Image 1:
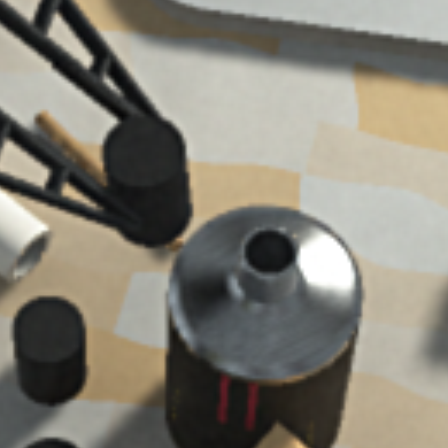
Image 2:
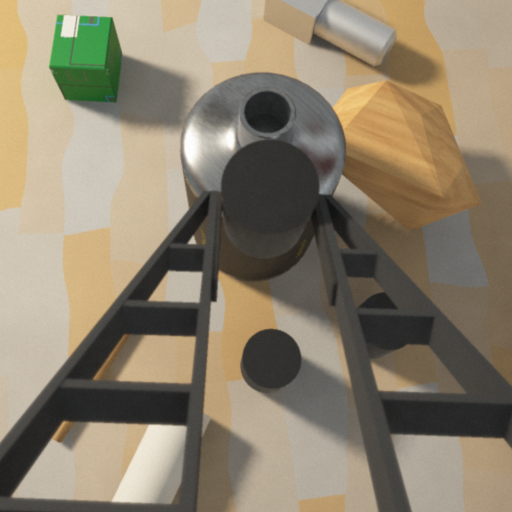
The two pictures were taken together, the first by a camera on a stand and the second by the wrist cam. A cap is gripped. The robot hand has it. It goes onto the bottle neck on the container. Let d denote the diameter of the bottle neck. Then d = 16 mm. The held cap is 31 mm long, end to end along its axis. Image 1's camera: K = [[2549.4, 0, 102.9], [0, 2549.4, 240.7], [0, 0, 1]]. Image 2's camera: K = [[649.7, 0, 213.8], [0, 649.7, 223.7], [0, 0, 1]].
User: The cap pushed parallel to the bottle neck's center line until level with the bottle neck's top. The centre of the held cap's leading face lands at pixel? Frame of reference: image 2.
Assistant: (263, 221)
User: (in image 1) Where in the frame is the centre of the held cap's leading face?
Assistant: (152, 212)
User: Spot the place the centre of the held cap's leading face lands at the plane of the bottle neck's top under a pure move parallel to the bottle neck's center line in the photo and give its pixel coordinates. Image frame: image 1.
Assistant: (152, 216)
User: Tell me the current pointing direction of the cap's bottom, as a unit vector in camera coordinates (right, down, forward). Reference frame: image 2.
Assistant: [0.03, 0.22, 0.98]
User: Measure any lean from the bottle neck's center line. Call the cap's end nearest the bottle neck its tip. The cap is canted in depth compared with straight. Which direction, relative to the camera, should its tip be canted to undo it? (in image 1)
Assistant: Away from the camera
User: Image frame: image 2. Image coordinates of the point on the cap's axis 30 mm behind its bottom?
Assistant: (269, 187)
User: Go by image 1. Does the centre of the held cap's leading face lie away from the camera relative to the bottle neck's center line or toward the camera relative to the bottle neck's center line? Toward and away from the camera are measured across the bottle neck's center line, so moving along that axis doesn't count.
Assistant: away
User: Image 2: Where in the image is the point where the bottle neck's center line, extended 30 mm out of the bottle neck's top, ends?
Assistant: (275, 53)
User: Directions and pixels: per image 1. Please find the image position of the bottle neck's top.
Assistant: (269, 252)
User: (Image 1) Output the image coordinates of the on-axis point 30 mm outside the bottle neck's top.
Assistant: (275, 197)
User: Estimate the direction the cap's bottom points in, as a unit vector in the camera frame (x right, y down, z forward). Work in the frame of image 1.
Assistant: [0.09, 0.49, 0.87]
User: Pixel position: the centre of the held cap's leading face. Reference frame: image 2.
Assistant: (263, 219)
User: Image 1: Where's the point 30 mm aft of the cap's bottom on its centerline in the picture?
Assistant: (144, 153)
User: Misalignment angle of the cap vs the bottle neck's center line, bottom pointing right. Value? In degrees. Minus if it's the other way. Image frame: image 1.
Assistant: 4
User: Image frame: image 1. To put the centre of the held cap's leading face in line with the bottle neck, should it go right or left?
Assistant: right
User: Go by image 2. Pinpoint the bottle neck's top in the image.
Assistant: (267, 111)
